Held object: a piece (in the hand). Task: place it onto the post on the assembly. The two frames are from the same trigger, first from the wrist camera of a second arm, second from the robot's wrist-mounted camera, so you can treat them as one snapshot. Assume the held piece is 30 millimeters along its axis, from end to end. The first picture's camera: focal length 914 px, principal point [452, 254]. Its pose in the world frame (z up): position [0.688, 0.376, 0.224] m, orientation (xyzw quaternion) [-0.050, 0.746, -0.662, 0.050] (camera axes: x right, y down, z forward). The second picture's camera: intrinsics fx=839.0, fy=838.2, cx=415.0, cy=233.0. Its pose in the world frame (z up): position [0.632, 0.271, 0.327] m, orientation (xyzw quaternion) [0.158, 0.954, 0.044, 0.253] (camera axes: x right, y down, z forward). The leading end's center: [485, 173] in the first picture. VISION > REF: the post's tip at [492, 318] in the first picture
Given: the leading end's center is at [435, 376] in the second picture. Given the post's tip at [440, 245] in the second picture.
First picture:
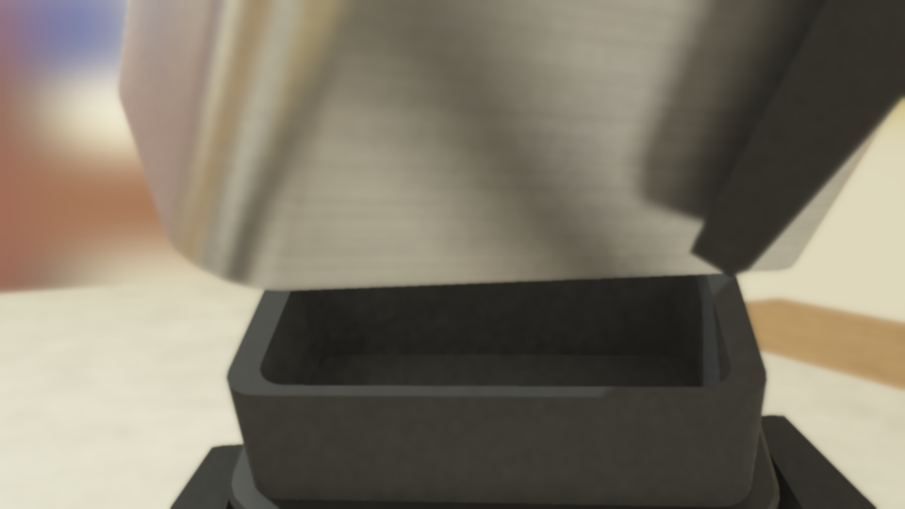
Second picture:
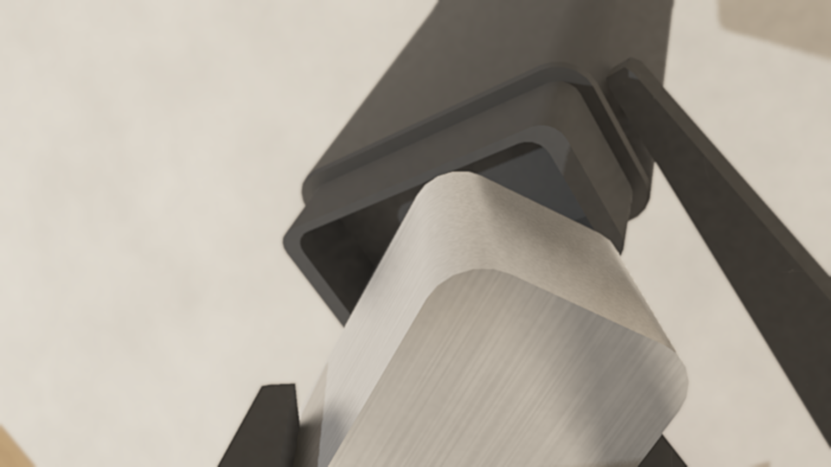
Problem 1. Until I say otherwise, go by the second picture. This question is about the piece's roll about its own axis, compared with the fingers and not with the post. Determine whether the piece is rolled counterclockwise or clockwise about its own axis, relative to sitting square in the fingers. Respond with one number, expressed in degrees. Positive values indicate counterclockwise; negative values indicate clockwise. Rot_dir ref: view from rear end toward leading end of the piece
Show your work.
Across its leading end, its midline runs from [339, 335] to [526, 414]
Square in the fingers, that would run from [329, 380] to [541, 371]
So it's rolled about 29° clockwise
Answer: -29
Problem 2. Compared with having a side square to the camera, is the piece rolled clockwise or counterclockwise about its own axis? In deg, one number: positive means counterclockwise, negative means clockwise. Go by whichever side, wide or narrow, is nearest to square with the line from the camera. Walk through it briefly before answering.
Across its leading end, its midline runs from [339, 335] to [526, 414]
Square to the camera, that would run from [330, 385] to [541, 366]
So it's rolled about 32° clockwise
Answer: -32
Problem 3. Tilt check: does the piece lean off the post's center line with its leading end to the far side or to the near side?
Far side
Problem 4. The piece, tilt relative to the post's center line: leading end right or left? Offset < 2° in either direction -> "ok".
Left
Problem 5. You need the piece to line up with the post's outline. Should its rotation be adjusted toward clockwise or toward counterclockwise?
It should be adjusted toward clockwise.
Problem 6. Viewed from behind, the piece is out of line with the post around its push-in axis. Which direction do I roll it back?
Clockwise
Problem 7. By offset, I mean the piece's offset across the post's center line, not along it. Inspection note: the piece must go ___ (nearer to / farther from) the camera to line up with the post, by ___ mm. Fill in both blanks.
Nearer to, 5.0 mm
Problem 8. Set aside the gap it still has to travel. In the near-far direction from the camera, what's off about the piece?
It's too far from the camera.
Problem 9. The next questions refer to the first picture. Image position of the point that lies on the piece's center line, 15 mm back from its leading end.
[544, 20]
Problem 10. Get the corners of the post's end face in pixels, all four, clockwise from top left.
[278, 257], [729, 252], [774, 398], [216, 394]
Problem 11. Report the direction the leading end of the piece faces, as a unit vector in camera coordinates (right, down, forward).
[-0.30, 0.79, 0.53]
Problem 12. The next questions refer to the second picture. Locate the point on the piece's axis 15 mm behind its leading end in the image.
[441, 439]
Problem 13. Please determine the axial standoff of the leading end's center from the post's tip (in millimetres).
22.8 mm
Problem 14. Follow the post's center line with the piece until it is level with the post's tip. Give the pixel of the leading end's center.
[470, 283]
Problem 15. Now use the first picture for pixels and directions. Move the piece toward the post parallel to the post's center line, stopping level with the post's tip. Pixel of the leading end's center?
[496, 367]
